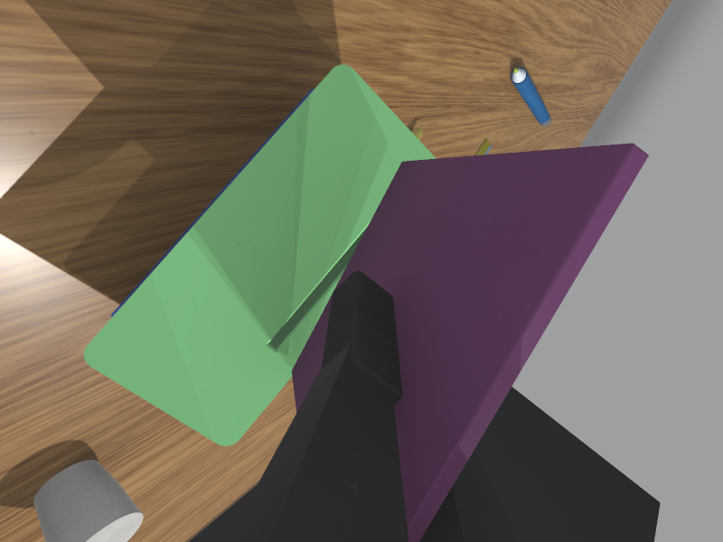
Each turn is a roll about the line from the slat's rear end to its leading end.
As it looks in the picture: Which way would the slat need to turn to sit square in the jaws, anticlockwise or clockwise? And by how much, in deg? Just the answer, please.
12° clockwise

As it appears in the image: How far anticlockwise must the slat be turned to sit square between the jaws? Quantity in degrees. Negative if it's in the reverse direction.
-12

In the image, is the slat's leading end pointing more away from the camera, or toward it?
Away
